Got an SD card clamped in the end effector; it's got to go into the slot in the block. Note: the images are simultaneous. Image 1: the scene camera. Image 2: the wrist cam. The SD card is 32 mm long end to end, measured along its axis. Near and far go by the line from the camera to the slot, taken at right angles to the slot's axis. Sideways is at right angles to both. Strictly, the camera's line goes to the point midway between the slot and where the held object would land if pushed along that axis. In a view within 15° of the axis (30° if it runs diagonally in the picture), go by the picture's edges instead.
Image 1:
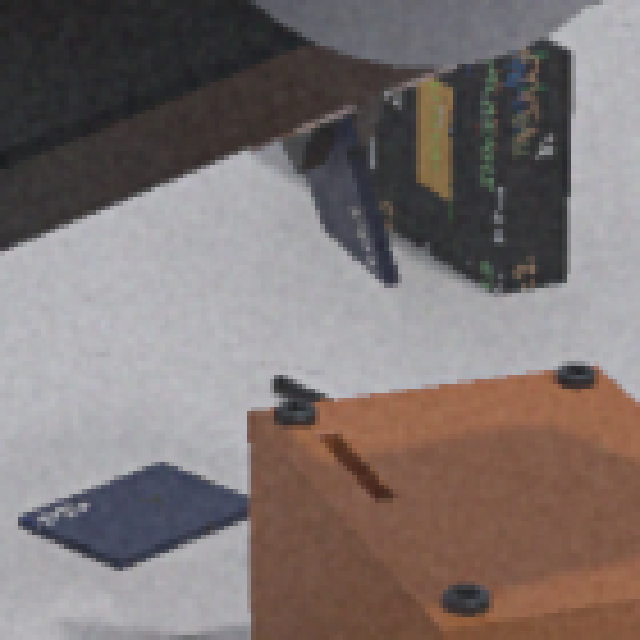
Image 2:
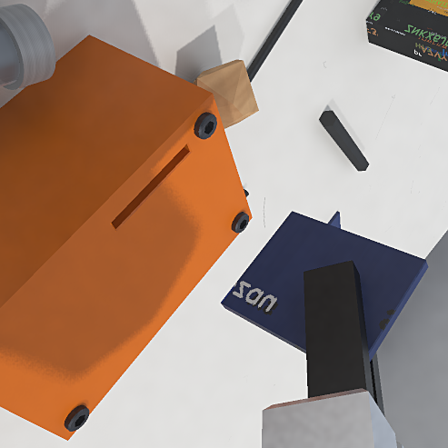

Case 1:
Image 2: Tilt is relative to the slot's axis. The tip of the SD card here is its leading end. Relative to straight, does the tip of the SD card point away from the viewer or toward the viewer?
away
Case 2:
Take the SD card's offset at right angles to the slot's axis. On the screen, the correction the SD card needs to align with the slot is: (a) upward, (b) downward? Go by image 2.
(a) upward
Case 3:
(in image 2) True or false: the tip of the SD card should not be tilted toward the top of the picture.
False
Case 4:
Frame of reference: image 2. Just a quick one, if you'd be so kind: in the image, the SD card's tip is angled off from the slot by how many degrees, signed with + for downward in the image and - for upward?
+5°
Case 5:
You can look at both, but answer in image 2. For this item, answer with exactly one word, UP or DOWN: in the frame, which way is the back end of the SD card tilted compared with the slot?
UP
